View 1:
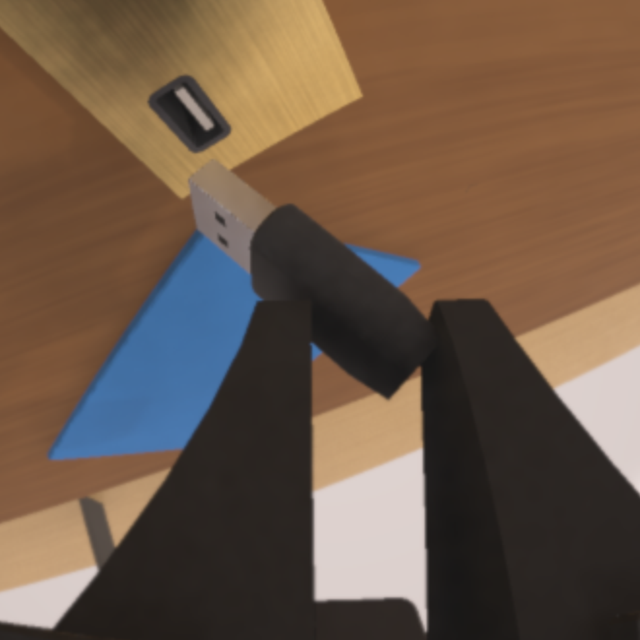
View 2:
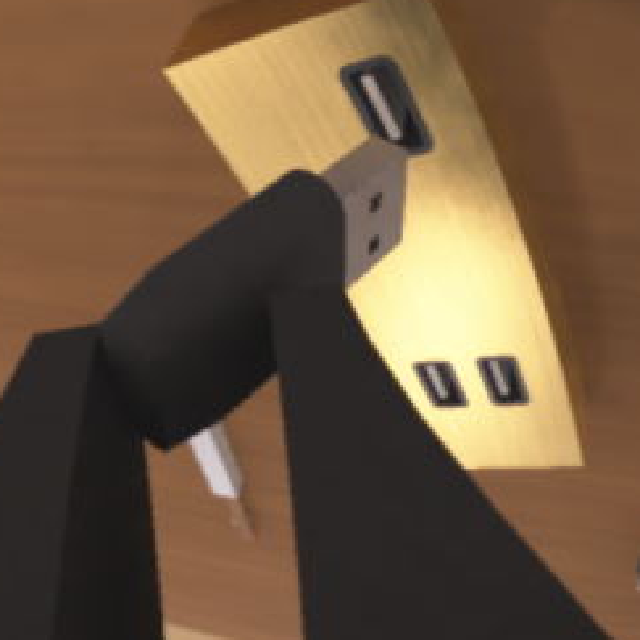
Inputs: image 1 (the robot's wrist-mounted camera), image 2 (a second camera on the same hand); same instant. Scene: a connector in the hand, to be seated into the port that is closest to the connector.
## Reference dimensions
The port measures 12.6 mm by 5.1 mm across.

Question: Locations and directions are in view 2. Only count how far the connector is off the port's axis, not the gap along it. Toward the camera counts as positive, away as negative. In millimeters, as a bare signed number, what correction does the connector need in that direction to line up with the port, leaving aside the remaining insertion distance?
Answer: -1
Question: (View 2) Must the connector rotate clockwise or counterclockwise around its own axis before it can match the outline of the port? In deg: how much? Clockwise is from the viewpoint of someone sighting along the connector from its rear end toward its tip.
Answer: counterclockwise, 21°
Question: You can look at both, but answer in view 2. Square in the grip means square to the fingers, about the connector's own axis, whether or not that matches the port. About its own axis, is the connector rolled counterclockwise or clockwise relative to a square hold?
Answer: clockwise
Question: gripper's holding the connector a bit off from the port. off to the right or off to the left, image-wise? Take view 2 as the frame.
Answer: to the right
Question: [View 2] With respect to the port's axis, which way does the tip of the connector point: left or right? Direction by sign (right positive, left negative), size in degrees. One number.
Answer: 28
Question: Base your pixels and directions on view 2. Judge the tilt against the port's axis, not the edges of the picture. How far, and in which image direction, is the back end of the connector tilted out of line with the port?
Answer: 28° to the left
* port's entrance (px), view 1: (191, 116)
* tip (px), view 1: (204, 194)
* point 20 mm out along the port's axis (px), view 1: (228, 212)
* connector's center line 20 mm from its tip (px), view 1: (318, 289)
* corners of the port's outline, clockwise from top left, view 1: (154, 99), (185, 80), (225, 131), (197, 148)
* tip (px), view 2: (389, 189)
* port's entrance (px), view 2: (387, 110)
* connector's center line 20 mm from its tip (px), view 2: (261, 291)
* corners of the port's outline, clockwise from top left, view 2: (346, 73), (386, 63), (426, 146), (388, 153)
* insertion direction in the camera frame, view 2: [0.35, -0.80, 0.49]
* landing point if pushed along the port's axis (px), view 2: (403, 105)
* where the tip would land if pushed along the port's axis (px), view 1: (179, 124)
